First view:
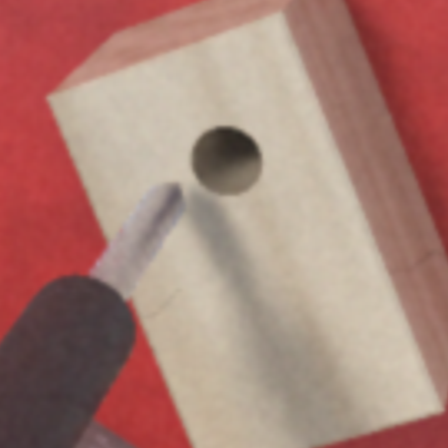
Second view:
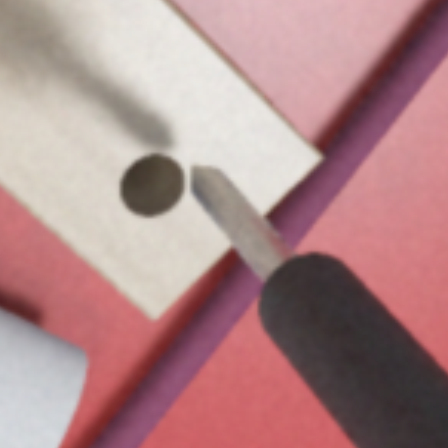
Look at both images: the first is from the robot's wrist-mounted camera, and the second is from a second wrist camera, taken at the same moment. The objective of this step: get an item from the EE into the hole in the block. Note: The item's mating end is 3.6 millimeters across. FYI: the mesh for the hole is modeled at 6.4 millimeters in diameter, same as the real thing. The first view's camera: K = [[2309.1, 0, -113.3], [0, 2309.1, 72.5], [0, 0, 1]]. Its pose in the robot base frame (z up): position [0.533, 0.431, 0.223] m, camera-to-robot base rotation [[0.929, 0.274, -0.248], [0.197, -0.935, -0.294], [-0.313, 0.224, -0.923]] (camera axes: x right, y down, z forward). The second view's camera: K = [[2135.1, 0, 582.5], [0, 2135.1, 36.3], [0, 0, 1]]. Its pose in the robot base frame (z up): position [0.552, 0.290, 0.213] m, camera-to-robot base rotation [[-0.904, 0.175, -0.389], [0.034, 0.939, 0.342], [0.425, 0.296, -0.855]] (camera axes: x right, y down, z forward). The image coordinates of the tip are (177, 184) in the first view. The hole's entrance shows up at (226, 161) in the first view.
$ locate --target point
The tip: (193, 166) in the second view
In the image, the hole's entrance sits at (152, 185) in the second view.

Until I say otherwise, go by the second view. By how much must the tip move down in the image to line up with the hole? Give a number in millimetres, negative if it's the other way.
2.5
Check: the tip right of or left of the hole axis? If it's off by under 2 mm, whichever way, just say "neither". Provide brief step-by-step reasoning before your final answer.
Tip at (193, 166), hole at (152, 185)
Gap along the axis ≈ 3.0 mm
Pushed straight in, it lands at (184, 155)
Its miss has a component of 34.1 px right
Scale that way ≈ 10.58 px/mm
Offset = 34.1 / 10.58 = 3.2 mm
Answer: right
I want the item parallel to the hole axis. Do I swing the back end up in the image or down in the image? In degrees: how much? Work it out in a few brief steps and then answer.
Tip at (193, 166)
50 mm back along its center line: (375, 379)
If it were straight, that would be at (377, 405)
The difference has a component of 25.7 px up in the image
At about 12.22 px/mm, that's 25.7 / 12.22 = 2.1 mm
Its back end leans asin(2.1 / 50) = 2° that way, so its tip points down in the image
Answer: down, 2 deg
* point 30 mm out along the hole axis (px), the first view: (156, 263)
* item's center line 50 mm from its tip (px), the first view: (24, 411)
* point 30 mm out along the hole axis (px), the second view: (245, 315)
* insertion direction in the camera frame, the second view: [-0.43, -0.30, 0.86]
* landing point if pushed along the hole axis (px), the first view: (184, 175)
